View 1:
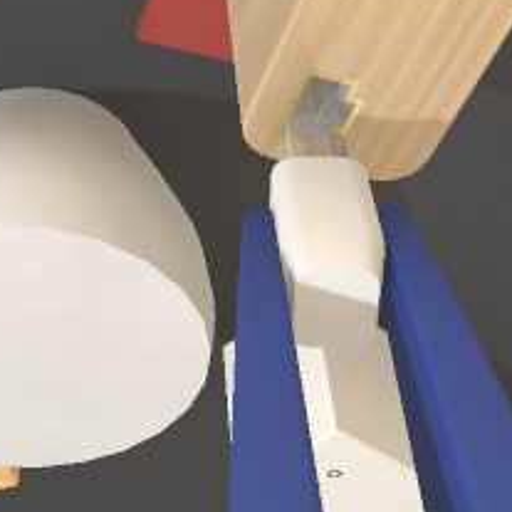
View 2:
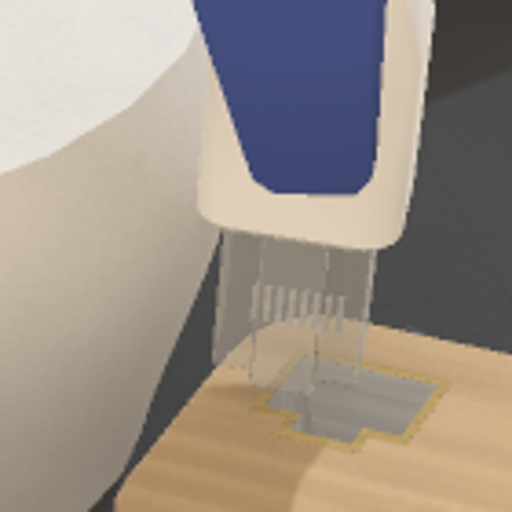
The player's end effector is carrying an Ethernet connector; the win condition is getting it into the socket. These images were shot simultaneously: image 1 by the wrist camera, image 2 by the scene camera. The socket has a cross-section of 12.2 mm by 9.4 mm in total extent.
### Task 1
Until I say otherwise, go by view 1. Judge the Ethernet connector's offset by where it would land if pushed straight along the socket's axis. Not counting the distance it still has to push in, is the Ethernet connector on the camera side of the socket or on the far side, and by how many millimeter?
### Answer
On the far side, 4.6 mm.

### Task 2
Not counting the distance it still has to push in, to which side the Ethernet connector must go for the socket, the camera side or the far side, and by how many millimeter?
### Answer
To the camera side, 4.6 mm.

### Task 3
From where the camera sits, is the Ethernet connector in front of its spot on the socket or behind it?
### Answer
behind

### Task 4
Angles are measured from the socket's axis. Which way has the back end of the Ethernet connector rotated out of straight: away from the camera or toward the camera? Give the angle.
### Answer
Toward the camera, 11°

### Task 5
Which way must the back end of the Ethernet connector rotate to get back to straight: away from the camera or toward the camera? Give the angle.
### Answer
Away from the camera, 11°

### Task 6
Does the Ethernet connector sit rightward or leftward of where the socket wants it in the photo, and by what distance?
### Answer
Leftward, 2.7 mm

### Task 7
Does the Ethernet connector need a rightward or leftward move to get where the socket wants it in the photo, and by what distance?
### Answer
Rightward, 2.7 mm

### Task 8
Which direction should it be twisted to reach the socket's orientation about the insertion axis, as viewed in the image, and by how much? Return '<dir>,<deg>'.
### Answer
clockwise,18

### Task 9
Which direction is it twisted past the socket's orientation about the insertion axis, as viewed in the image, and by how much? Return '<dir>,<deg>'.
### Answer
counterclockwise,18
